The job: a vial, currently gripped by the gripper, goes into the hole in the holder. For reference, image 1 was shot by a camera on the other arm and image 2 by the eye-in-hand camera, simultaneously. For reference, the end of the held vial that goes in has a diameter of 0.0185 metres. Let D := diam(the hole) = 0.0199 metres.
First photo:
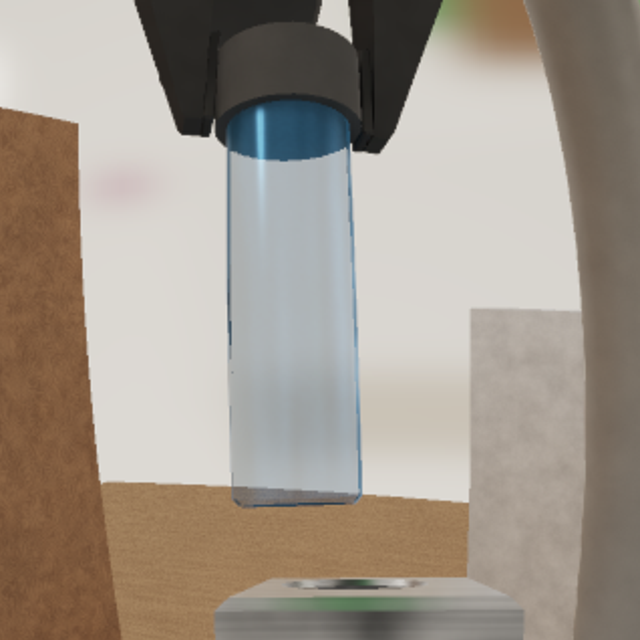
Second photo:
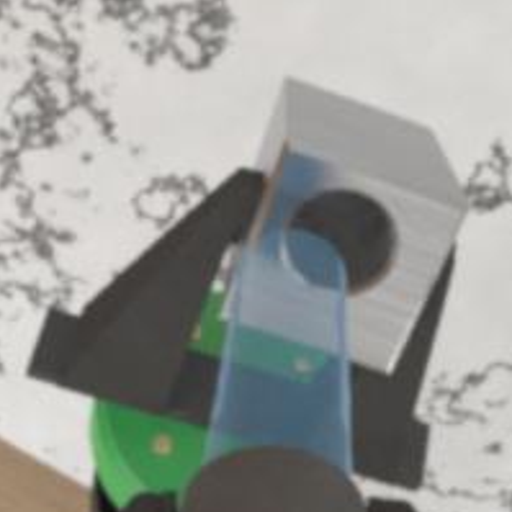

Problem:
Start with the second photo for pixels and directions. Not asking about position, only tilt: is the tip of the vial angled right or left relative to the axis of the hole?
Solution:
Right

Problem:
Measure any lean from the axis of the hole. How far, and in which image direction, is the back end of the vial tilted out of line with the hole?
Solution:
2.2° to the left

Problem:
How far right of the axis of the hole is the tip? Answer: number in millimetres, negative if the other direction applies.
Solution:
-8.8

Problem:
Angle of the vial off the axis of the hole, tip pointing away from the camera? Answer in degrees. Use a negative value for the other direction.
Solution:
-3.6

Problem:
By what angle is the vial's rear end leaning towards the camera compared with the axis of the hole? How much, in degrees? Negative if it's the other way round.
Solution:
-3.6
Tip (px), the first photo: (297,504)
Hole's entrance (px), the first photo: (355,583)
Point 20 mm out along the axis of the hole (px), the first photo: (353,447)
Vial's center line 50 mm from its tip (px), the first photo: (288,175)
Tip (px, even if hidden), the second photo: (291,274)
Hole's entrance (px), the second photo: (339,244)
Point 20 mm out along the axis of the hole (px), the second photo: (345,293)
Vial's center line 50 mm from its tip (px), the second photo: (277,470)
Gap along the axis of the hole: 11.5 mm
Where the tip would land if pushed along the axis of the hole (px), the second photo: (291,247)
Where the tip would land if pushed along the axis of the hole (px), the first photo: (298,585)
